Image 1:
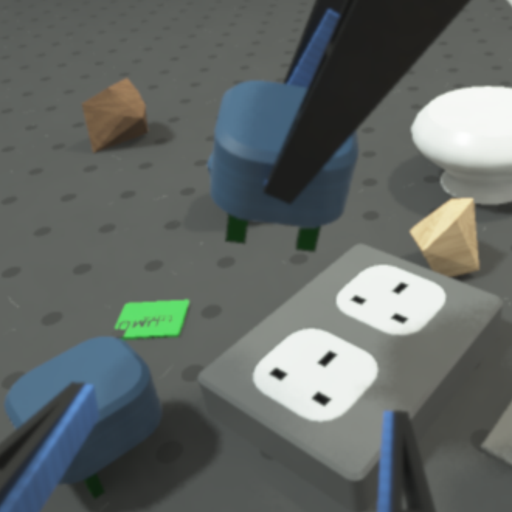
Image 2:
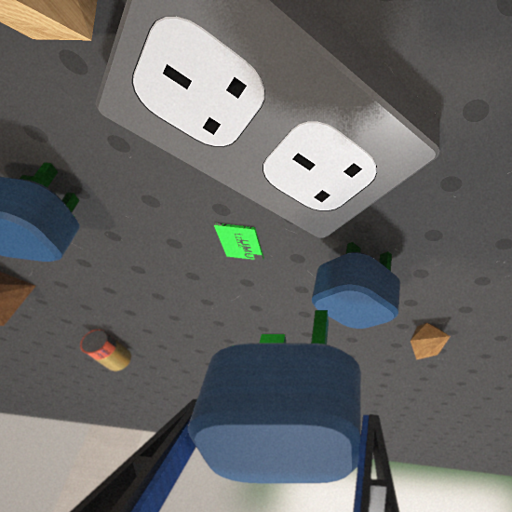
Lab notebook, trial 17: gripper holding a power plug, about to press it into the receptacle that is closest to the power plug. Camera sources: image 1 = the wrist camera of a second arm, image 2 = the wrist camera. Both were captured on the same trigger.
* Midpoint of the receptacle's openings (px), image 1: [315, 370]
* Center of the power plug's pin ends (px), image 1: [272, 225]
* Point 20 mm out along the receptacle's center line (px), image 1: [310, 332]
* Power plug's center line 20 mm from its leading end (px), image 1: [280, 175]
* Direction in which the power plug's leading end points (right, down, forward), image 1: [-0.21, 0.79, 0.58]
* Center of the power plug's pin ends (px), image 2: [296, 336]
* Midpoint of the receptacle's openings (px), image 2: [318, 171]
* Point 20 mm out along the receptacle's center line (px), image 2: [310, 207]
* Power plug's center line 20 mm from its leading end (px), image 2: [288, 388]
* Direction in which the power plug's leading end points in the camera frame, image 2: [0.00, -0.68, 0.73]
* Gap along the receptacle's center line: 7.2 cm
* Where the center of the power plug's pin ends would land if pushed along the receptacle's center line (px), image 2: [327, 185]
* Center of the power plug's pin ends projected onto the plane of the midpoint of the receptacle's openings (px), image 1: [296, 378]
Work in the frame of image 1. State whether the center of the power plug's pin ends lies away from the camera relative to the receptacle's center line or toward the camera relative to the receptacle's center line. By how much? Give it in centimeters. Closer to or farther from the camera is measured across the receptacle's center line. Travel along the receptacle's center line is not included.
0.2 cm toward
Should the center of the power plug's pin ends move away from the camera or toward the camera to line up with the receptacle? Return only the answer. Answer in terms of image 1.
Away
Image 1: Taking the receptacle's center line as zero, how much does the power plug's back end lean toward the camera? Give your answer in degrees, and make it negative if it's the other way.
8
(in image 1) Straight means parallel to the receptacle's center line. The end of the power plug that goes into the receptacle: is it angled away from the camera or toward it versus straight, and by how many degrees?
Away from the camera, 8°
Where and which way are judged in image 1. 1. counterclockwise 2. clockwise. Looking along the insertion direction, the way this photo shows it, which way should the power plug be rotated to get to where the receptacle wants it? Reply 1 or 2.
2
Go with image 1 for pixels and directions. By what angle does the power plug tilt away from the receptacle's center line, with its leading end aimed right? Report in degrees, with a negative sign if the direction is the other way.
-14
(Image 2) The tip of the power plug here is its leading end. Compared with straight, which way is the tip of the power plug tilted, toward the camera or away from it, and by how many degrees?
Away from the camera, 16°
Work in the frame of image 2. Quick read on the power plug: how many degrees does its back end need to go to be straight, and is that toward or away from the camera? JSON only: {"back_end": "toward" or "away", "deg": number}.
{"back_end": "away", "deg": 16}
